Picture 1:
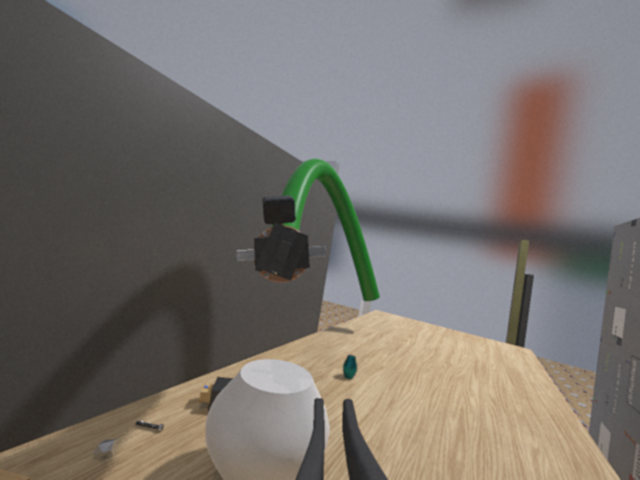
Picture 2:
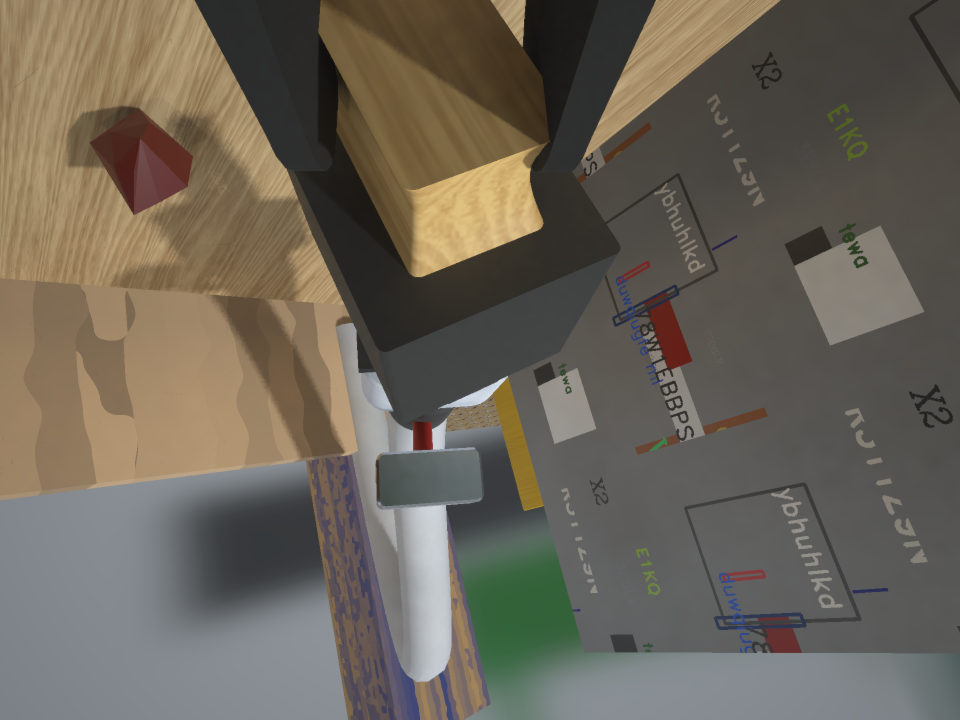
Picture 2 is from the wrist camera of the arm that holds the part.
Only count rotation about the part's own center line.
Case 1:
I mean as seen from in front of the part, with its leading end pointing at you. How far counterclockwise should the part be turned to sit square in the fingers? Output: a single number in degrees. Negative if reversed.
24
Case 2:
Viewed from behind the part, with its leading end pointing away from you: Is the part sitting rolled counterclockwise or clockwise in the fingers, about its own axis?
counterclockwise
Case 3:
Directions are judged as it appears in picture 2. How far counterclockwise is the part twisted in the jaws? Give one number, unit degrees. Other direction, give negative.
24
